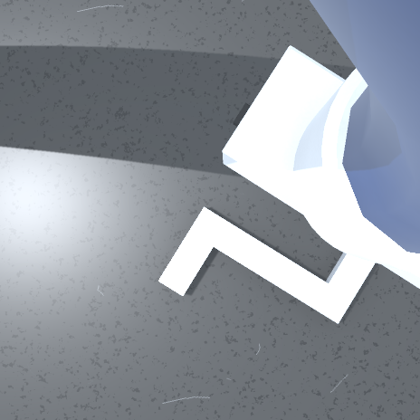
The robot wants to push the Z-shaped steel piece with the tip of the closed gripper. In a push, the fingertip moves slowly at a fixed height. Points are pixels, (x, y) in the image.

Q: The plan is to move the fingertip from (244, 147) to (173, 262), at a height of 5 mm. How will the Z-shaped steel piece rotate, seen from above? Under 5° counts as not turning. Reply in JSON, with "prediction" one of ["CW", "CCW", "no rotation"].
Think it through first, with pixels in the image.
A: In the image, it goes mostly down.
The center of mass is at (270, 264).
The push's line passes left of the center of mass.
Pushing down, left of the center of mass, turns it counterclockwise.
Answer: {"prediction": "CCW"}
